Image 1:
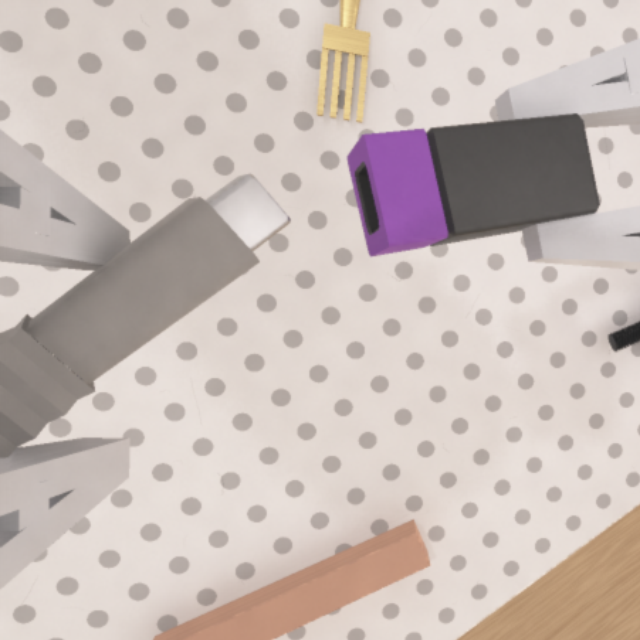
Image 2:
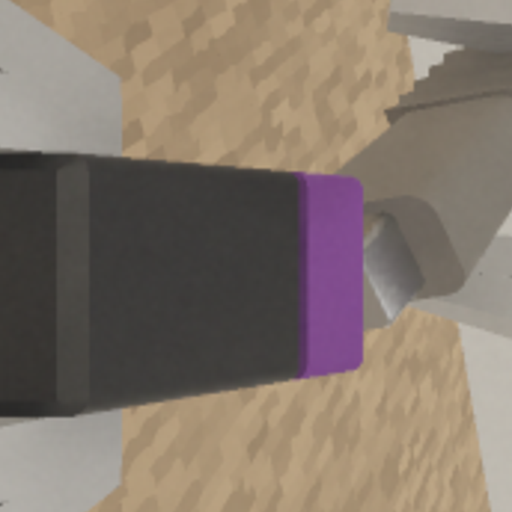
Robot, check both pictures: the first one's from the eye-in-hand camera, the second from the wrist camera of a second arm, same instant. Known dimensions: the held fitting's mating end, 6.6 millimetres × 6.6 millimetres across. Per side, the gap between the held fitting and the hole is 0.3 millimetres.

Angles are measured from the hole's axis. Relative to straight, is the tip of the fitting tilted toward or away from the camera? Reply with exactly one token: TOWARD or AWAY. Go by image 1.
AWAY

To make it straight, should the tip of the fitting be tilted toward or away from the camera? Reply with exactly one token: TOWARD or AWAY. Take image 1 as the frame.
TOWARD

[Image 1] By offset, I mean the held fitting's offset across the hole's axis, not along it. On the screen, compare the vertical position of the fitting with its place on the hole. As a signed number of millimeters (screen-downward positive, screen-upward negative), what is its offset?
-2 mm

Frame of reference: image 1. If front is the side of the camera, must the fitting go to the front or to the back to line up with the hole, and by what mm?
To the front, 1 mm.

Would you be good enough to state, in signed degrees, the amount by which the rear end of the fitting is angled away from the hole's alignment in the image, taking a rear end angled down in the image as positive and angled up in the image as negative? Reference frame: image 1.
+29°
